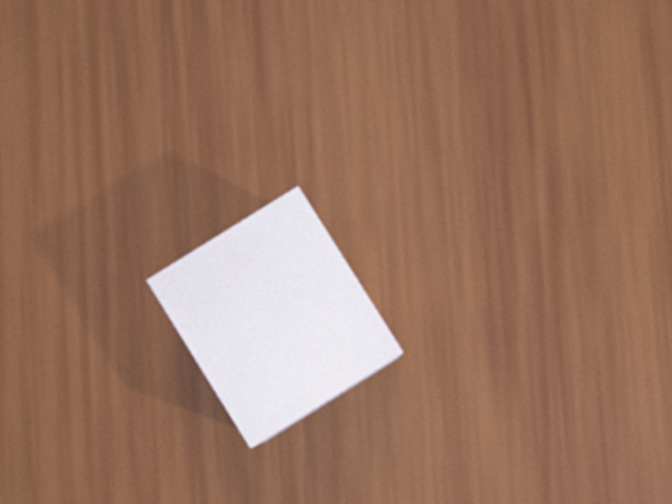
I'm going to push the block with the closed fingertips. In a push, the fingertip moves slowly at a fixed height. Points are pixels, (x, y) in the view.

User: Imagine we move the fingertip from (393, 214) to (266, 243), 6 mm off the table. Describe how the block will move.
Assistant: It slides, and turns counterclockwise by about 25° (seen from above).
